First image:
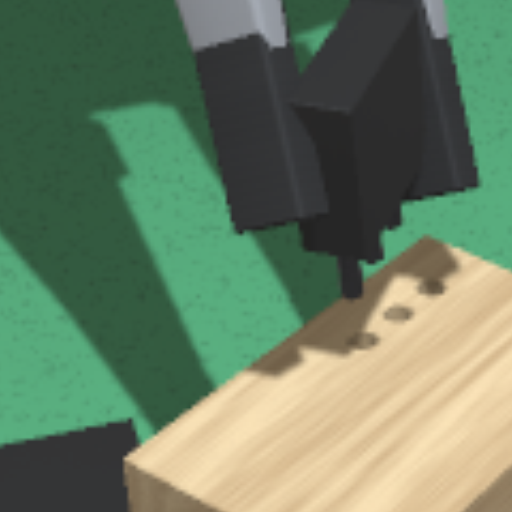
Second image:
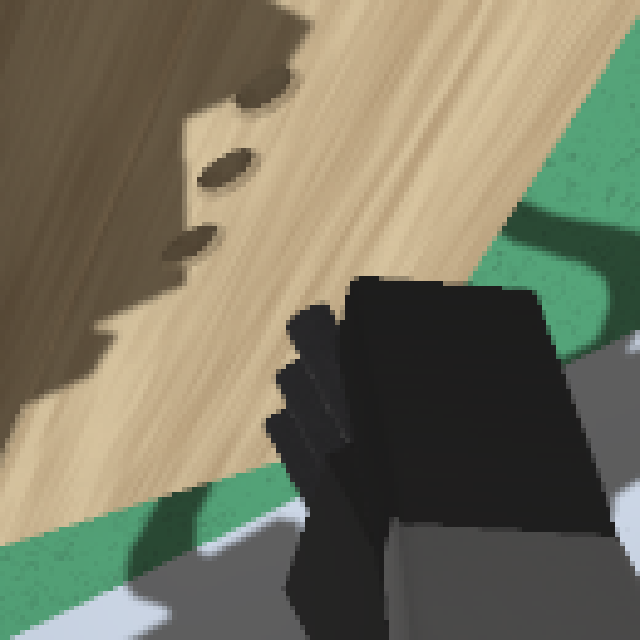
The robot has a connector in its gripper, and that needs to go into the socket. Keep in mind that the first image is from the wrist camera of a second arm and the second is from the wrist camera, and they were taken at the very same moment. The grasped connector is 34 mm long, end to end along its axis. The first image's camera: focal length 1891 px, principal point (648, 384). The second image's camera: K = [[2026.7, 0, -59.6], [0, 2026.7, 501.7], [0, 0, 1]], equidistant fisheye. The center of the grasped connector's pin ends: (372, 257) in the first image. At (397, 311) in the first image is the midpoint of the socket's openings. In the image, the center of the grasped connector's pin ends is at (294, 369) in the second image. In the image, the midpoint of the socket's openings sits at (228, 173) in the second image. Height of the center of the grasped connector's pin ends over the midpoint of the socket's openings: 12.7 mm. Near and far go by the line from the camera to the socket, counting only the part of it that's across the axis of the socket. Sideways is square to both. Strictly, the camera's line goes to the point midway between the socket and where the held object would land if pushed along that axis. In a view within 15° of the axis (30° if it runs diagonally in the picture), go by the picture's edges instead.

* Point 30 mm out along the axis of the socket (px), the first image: (392, 136)
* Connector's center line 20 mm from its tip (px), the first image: (360, 140)
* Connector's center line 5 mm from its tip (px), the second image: (329, 434)
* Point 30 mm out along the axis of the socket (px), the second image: (459, 549)
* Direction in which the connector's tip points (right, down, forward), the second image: [-0.40, -0.85, 0.34]
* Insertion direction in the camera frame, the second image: [-0.41, -0.82, 0.41]
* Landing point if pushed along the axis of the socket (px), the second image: (204, 222)
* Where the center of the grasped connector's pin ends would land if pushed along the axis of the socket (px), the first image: (375, 328)

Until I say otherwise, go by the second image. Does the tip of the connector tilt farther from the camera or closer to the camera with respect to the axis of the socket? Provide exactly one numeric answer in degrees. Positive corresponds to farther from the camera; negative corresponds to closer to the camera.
-4

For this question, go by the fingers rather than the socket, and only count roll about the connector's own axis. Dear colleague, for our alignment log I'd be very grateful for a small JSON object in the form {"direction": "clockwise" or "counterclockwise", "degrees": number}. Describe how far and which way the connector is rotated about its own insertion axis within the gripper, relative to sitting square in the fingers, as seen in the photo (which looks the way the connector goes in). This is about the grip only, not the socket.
{"direction": "counterclockwise", "degrees": 19}

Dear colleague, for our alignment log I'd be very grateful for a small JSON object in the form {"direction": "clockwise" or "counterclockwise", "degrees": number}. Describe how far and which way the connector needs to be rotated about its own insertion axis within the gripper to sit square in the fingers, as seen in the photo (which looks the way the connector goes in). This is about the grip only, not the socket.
{"direction": "clockwise", "degrees": 19}

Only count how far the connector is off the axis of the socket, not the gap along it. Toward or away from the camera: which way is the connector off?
Away from the camera

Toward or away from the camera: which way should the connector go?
Toward the camera

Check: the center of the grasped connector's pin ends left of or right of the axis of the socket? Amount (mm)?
3.1 mm left

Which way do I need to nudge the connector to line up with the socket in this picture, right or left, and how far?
Right, 3.1 mm

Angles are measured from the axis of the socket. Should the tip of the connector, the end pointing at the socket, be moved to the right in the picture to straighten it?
No

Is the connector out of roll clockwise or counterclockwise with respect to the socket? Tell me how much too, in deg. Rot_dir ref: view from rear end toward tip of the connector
19° counterclockwise

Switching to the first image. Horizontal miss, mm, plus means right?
-3.3 mm

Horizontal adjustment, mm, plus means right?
3.3 mm

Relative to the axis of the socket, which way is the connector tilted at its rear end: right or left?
Left

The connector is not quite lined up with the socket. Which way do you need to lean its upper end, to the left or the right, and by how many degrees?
To the right, 3°
